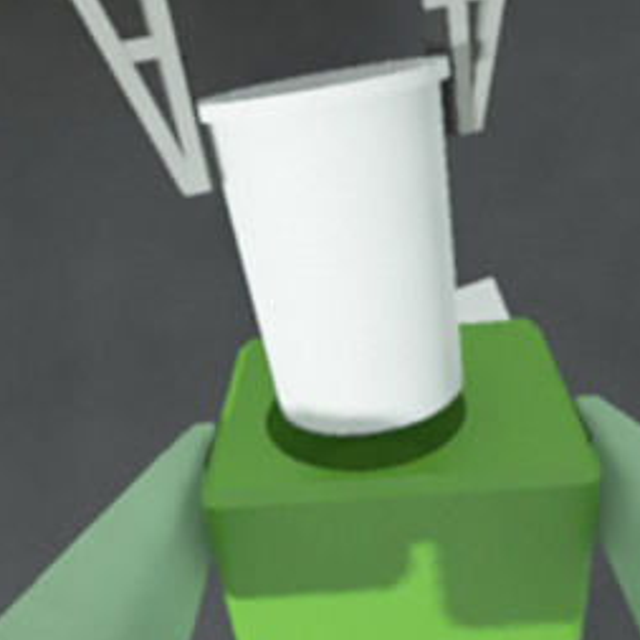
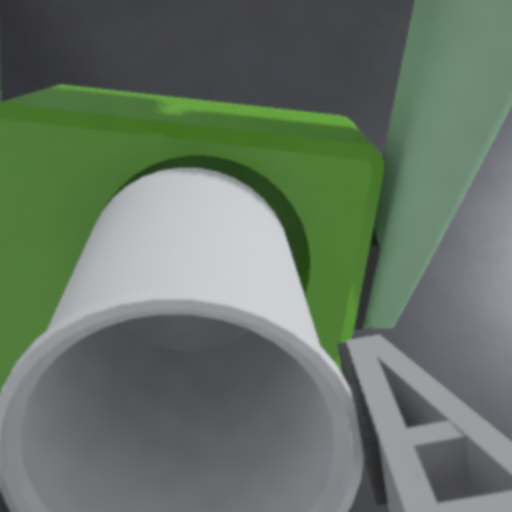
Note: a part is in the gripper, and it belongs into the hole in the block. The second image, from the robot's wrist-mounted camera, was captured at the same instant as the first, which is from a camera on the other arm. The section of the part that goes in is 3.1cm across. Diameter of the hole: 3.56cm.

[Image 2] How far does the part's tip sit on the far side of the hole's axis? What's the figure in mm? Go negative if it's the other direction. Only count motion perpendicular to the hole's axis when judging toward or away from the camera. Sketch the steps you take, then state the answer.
Image 2: leading end at (188, 266), hole at (199, 266)
Image 1: leading end at (371, 388), hole at (365, 409)
Let g be the gap along the axis, d the offset away from image 2's camera, and s the offset to the right in image 2
s ≈ -1.7 mm
In image 2 it looks 0.4 mm out along the axis: 0.31 g + 0.95 d + 0.02 s = 0.4
In image 1 it looks 3.6 mm out along the axis: 0.84 g + 0.53 d + 0.11 s = 3.6
Solving: g = 5.3 mm, d = -1.3 mm
=> -1.3
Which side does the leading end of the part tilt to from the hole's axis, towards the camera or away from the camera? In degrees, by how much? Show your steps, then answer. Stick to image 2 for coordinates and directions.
Leading end at (188, 266)
30 mm back along its center line: (182, 368)
If it were straight, that would be at (165, 343)
The difference has a component of 19.9 px away from the camera
At about 7.7 px/mm, that's 19.9 / 7.7 = 2.6 mm
Its back end leans asin(2.6 / 30) = 5° that way, so its leading end points towards the camera
=> Towards, 5°
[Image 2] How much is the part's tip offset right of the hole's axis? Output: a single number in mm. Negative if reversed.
-1.7
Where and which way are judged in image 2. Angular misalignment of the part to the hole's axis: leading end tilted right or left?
Left
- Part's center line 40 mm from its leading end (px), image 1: (329, 142)
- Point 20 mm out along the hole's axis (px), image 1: (355, 305)
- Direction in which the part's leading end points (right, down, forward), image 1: [0.16, 0.87, 0.46]
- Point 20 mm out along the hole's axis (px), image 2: (188, 310)
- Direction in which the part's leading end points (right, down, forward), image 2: [0.00, -0.48, 0.88]
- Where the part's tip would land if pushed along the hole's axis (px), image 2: (191, 256)
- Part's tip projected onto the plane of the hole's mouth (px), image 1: (373, 414)
